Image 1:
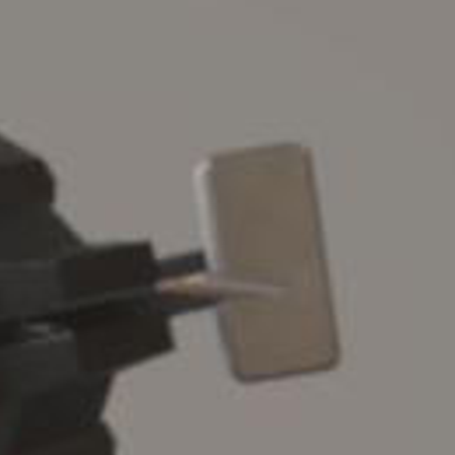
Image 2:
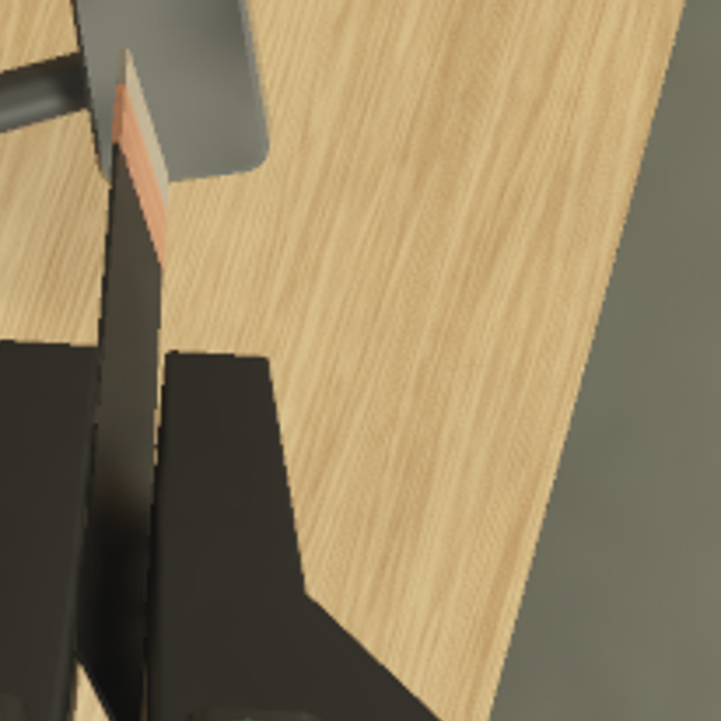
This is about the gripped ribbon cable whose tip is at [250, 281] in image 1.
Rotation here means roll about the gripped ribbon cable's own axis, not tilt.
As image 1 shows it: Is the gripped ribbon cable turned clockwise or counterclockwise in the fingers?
clockwise

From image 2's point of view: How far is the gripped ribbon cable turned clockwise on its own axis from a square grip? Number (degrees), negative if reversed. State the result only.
-15
